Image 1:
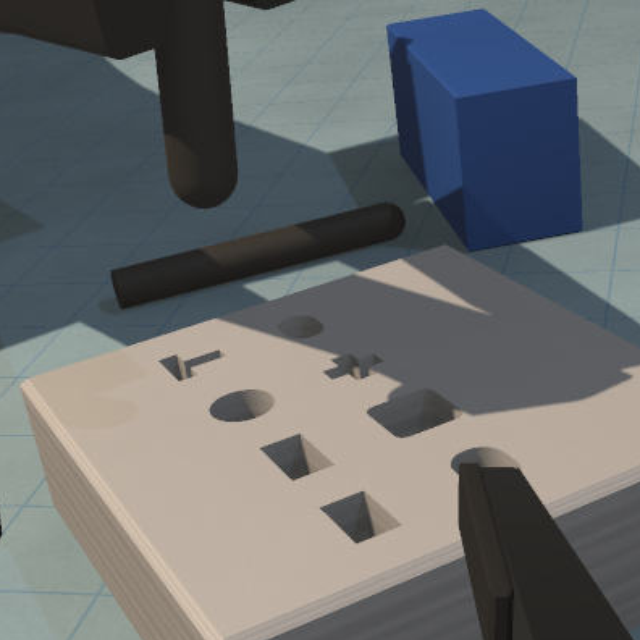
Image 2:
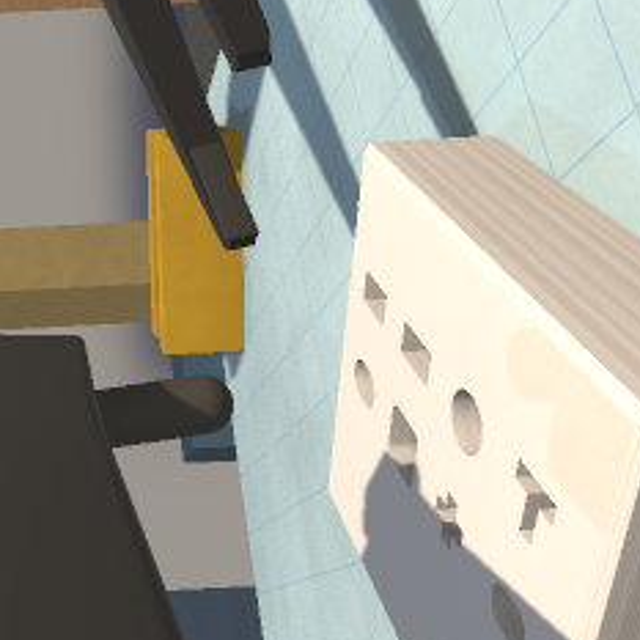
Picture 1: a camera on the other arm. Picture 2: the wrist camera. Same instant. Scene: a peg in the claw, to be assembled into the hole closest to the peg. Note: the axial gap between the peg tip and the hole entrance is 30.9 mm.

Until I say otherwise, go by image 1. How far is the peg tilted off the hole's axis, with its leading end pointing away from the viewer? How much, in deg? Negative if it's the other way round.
-3
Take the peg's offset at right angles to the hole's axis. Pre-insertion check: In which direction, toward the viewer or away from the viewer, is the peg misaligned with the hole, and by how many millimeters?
Toward the viewer, 6 mm
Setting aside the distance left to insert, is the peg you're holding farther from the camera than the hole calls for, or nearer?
Nearer
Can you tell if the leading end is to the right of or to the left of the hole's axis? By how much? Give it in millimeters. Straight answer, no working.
0 mm
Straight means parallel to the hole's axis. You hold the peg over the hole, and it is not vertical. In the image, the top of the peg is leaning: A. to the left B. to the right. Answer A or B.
B
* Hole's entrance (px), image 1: [242, 405]
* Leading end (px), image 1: [206, 206]
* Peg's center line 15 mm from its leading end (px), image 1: [194, 82]
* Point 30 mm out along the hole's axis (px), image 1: [203, 198]
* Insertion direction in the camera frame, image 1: [0.12, 0.86, 0.50]
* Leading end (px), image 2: [232, 399]
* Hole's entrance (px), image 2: [466, 422]
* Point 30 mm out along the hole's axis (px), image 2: [248, 434]
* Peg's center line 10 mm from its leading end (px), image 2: [162, 410]
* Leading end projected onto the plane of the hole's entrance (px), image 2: [449, 387]
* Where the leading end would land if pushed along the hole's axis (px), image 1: [247, 425]
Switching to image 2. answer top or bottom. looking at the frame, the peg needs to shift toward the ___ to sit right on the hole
bottom
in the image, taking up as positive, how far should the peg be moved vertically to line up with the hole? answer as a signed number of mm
-5 mm
